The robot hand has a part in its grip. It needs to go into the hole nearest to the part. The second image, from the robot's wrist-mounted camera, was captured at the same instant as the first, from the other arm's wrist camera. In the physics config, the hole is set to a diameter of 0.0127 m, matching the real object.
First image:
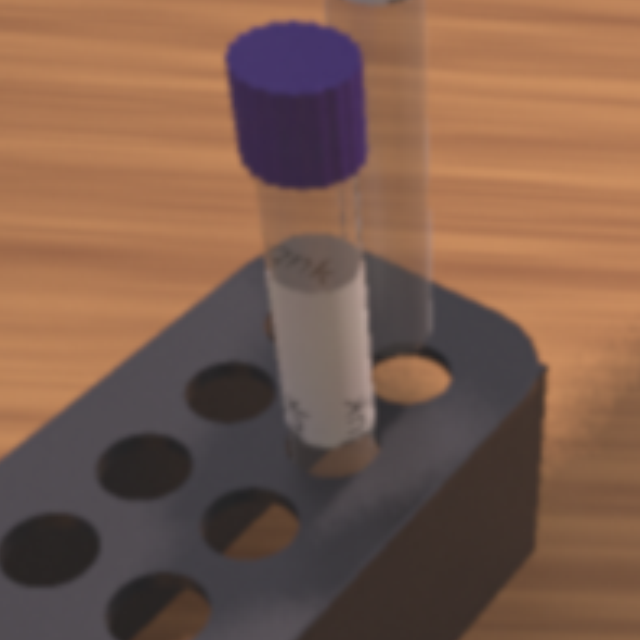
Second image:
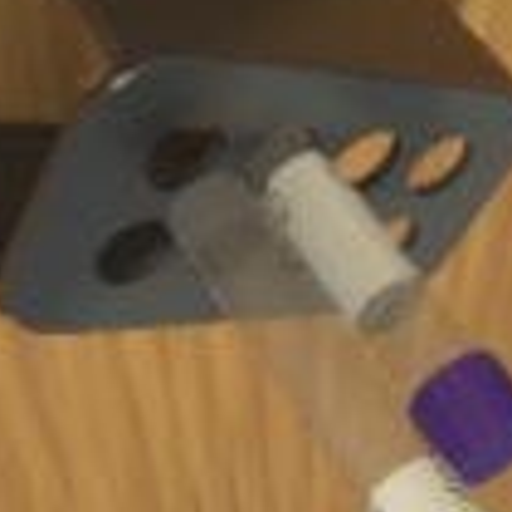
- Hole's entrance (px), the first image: (407, 372)
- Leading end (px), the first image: (391, 331)
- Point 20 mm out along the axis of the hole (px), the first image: (403, 255)
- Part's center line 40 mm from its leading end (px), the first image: (378, 58)
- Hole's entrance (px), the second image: (185, 157)
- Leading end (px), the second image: (205, 201)
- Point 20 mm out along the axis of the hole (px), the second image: (255, 259)
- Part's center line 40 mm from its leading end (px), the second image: (361, 427)
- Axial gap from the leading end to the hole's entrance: 7 mm
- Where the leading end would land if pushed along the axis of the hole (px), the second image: (182, 168)
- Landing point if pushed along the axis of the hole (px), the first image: (393, 368)
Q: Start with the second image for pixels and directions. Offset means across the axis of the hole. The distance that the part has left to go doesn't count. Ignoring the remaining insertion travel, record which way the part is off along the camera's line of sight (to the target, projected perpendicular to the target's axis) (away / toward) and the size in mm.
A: Away, 2 mm
